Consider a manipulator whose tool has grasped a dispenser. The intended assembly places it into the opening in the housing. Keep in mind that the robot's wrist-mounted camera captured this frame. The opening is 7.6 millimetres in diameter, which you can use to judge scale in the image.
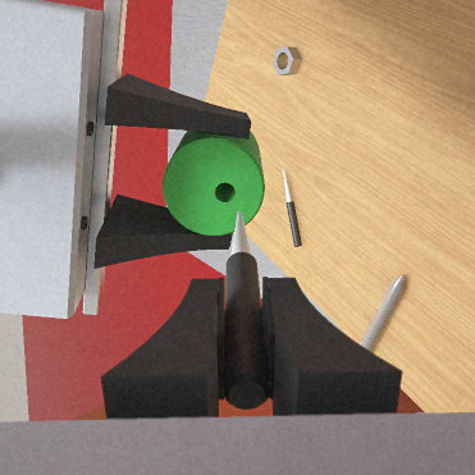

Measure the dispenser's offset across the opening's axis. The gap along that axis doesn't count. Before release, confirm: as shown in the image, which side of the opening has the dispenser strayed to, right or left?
Right

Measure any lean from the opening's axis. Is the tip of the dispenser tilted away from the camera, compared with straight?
No

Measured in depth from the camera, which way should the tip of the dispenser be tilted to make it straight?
Away from the camera

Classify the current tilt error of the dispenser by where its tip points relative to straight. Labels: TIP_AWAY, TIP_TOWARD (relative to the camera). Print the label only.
TIP_TOWARD

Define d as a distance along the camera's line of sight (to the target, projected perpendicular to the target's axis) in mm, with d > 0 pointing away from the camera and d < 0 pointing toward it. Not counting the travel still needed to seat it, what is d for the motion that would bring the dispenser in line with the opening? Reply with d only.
-2.3

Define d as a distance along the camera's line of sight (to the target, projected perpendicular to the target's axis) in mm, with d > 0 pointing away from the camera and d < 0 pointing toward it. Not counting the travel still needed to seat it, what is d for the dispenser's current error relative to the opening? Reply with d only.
2.3

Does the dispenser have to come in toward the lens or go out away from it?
in
